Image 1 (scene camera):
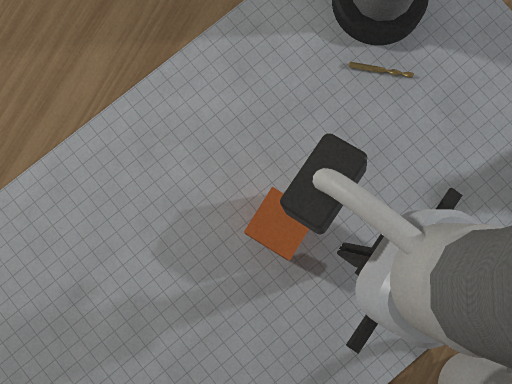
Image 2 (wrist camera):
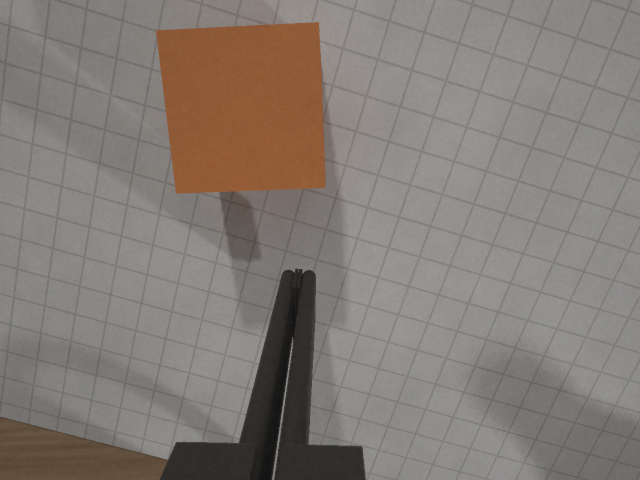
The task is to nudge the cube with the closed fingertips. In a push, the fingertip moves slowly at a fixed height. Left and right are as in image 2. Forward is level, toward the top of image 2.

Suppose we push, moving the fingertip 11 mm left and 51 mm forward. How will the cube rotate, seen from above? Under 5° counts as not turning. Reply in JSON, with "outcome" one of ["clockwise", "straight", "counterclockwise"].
{"outcome": "straight"}

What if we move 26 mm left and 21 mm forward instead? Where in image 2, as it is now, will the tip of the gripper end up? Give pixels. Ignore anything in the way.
(232, 242)

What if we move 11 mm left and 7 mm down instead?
(274, 288)
